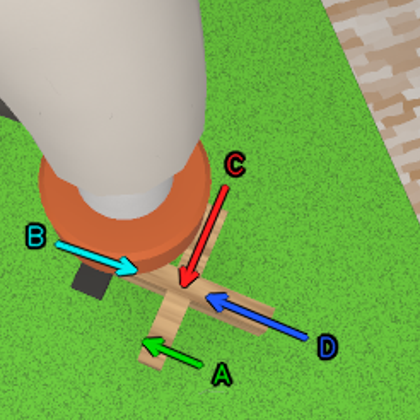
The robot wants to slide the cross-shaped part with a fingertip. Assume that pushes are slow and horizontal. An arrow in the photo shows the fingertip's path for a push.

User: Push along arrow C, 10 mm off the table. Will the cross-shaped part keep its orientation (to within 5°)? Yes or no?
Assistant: Yes
